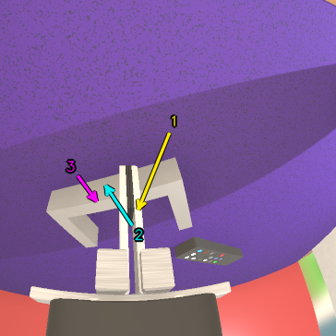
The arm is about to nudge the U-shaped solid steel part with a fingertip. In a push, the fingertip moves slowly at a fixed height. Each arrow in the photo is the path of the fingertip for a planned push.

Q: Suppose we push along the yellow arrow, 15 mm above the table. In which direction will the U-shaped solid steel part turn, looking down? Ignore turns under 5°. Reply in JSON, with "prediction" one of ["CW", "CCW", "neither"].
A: {"prediction": "CW"}

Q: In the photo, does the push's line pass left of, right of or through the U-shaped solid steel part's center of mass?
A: Right of it

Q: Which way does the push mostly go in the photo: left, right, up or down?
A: down

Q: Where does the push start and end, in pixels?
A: From [169, 133] to [138, 208]
